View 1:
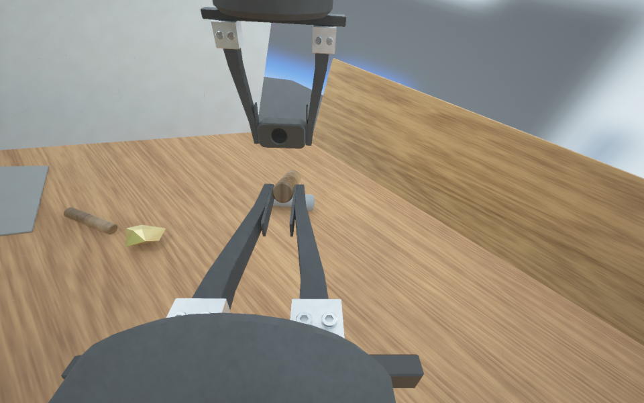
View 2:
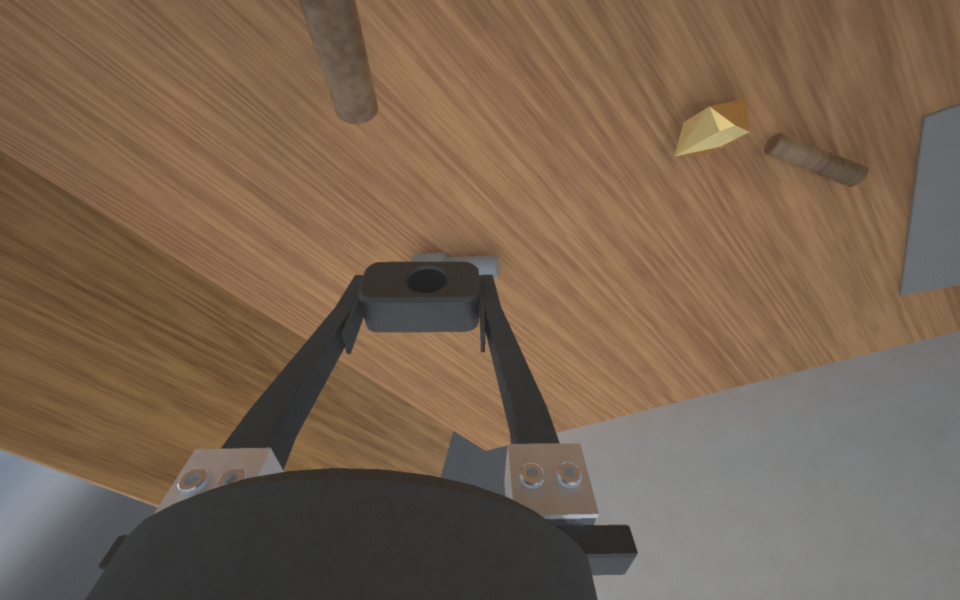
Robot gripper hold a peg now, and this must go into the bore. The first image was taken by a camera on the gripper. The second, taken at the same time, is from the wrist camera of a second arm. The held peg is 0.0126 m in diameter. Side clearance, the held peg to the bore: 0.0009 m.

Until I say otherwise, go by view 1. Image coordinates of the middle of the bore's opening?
(278, 136)
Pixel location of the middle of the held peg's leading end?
(293, 177)
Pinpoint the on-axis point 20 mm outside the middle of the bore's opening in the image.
(276, 145)
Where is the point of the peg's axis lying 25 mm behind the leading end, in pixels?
(289, 183)
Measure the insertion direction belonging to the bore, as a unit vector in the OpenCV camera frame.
[-0.01, -0.60, 0.80]
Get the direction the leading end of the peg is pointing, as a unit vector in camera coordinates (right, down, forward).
[0.00, -0.27, 0.96]
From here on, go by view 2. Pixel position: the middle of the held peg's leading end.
(357, 111)
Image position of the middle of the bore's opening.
(426, 278)
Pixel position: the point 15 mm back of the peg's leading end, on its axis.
(343, 60)
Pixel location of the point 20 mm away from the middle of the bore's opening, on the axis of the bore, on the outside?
(421, 232)
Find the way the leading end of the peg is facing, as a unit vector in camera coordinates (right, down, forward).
[-0.05, 0.42, 0.91]
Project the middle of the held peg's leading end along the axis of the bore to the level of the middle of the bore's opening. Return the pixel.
(386, 259)
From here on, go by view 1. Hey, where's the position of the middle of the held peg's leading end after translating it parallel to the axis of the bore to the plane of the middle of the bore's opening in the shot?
(297, 149)
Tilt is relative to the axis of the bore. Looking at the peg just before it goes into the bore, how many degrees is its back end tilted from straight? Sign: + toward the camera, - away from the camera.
+20°
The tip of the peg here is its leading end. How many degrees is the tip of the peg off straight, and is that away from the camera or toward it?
20°, away from the camera
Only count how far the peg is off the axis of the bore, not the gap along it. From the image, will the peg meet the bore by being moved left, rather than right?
Yes
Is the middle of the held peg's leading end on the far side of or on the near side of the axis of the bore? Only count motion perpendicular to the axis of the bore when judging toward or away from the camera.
far side
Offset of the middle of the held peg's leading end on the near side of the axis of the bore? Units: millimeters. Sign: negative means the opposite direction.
-8
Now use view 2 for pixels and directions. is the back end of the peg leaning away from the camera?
no
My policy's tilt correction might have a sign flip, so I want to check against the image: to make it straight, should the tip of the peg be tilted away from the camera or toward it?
The tip should be tilted toward the camera.
